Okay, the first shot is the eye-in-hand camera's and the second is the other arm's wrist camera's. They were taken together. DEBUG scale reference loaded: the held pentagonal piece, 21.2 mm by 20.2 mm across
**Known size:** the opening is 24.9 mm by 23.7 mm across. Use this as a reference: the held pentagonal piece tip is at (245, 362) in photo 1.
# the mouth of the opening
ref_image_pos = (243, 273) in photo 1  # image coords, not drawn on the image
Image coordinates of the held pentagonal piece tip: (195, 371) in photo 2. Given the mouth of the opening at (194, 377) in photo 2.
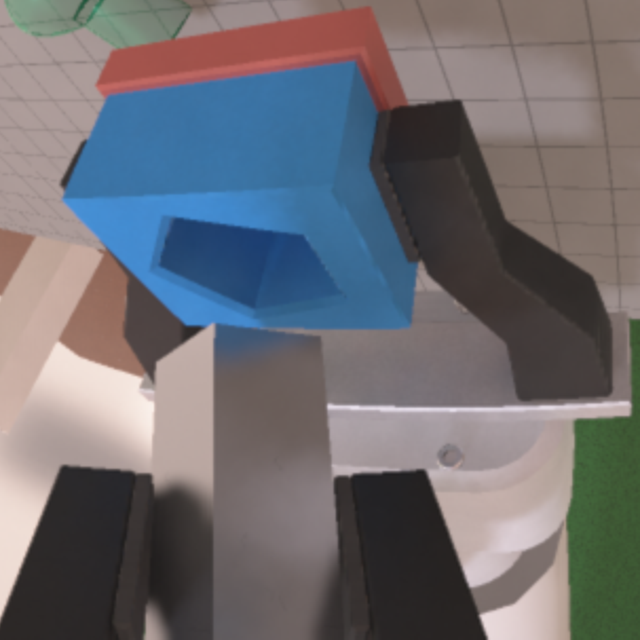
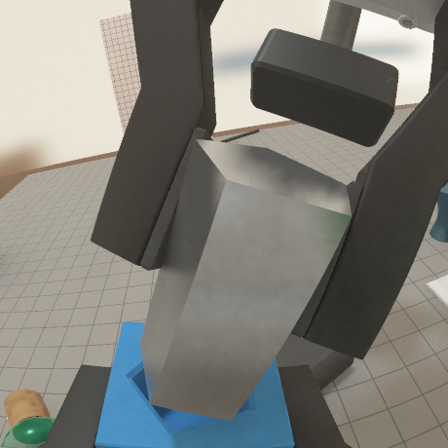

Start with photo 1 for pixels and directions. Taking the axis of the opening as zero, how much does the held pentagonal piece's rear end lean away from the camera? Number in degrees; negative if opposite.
-8

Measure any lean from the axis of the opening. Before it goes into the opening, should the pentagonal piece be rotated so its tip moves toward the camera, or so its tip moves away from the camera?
It should be rotated so its tip moves toward the camera.

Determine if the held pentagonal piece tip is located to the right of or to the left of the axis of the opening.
Right

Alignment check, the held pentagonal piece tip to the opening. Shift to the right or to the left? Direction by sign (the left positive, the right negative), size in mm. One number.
3.0

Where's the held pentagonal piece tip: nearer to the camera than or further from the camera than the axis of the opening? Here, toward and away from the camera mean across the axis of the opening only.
Further

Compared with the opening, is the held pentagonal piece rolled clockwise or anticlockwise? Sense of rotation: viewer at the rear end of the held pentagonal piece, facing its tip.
Clockwise
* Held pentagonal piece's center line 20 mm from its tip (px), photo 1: (248, 514)
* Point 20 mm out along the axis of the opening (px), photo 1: (204, 421)
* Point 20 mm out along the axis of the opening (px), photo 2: (194, 308)
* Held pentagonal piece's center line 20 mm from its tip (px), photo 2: (233, 286)
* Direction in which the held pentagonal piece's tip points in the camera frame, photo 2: [-0.26, 0.90, 0.35]
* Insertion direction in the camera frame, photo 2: [0.00, 0.93, 0.36]
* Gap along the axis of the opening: 9.9 mm
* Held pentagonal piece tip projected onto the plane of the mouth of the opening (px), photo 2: (195, 400)
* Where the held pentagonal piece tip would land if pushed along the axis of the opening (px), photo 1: (261, 294)

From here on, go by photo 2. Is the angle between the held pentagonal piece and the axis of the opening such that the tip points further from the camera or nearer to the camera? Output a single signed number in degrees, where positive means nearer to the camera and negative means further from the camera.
0

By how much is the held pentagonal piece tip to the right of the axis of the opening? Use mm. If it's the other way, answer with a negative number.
0.2
